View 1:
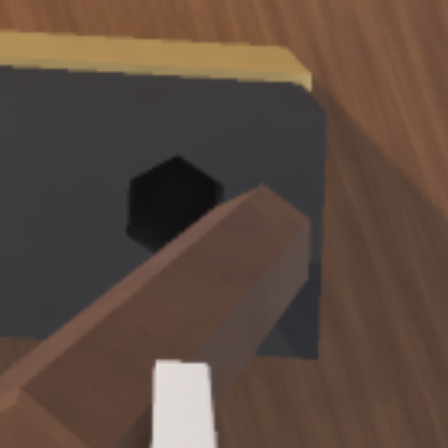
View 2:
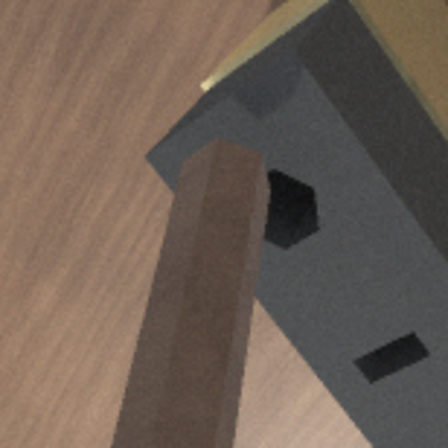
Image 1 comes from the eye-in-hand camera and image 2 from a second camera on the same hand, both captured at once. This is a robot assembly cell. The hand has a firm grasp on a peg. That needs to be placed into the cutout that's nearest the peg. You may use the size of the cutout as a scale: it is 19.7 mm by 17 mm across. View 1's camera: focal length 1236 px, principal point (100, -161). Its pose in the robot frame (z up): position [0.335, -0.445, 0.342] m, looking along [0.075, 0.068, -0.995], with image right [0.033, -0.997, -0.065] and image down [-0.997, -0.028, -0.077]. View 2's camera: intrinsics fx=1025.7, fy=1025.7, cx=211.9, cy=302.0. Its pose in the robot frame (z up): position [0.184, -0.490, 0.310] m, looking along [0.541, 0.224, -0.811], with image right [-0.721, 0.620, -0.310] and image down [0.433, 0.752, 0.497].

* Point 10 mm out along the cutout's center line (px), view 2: (267, 230)
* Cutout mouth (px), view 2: (279, 210)
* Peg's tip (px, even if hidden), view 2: (227, 173)
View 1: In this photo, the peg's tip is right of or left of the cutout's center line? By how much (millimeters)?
Right, 14.9 mm
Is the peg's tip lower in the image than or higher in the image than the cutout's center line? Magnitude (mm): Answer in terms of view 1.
Lower, 2.3 mm
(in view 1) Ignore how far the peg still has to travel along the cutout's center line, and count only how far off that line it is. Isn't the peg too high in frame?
No
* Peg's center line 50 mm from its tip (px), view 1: (181, 323)
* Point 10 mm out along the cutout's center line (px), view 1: (175, 223)
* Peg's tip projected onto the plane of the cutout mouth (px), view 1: (258, 224)
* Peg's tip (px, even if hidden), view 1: (262, 240)
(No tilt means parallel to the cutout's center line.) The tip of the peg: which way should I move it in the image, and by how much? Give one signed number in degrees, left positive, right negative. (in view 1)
16°
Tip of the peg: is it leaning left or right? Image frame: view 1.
Right.
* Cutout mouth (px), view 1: (175, 210)
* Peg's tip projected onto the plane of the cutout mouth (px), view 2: (243, 152)
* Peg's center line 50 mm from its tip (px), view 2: (192, 347)
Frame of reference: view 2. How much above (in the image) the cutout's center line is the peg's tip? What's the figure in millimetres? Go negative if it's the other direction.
12.5
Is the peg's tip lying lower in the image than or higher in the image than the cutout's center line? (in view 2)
Higher
